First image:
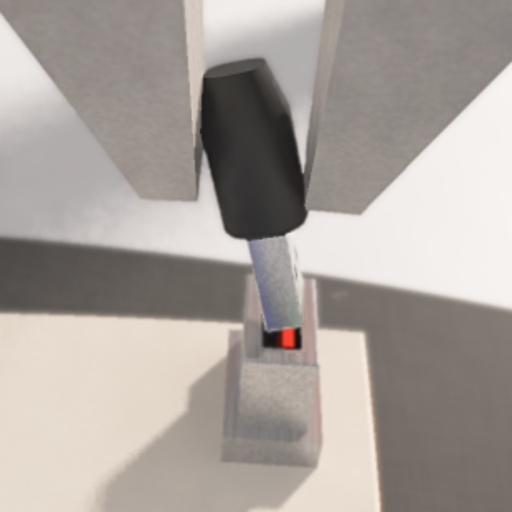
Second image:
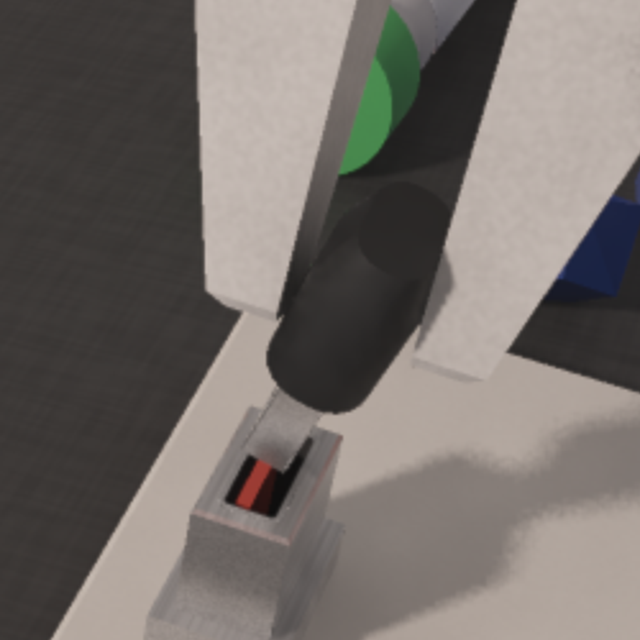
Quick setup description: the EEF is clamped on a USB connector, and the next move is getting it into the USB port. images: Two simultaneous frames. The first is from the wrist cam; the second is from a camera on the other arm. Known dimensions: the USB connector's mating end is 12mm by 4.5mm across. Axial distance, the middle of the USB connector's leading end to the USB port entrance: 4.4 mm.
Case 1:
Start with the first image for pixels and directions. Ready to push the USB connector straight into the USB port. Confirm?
Not yet. Tilt the USB connector's tail end 16° right and 13° toward the camera, pivoting on its leading end. Shift the USB connector 3.1 mm away from the camera. Then guide it straight in.

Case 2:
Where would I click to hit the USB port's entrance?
(281, 315)

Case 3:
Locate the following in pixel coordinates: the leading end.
(285, 306)

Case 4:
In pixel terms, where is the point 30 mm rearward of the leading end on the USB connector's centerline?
(235, 68)

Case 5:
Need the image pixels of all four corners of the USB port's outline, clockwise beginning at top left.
(262, 283), (300, 285), (302, 351), (261, 348)

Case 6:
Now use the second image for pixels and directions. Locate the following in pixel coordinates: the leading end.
(286, 414)

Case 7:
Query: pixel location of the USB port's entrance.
(269, 470)

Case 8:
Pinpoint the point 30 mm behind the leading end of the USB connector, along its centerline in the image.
(404, 231)

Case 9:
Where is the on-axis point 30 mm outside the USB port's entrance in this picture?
(324, 203)

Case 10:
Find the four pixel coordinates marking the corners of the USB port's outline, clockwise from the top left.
(264, 422), (315, 439), (274, 520), (221, 502)

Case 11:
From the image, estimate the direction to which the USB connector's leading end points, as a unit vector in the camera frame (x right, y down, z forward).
[-0.20, 0.45, 0.87]

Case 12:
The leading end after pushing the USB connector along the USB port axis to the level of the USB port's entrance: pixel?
(278, 450)

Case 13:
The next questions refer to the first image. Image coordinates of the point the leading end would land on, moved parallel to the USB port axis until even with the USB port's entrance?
(282, 332)

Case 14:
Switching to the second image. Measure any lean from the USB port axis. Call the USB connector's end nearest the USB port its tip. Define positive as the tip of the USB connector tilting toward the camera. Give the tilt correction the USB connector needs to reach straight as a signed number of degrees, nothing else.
17

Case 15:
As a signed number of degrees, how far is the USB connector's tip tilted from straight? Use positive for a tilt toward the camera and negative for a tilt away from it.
-17°

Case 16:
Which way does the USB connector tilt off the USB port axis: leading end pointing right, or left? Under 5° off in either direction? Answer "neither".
Left

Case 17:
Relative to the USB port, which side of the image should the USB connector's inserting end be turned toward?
Right
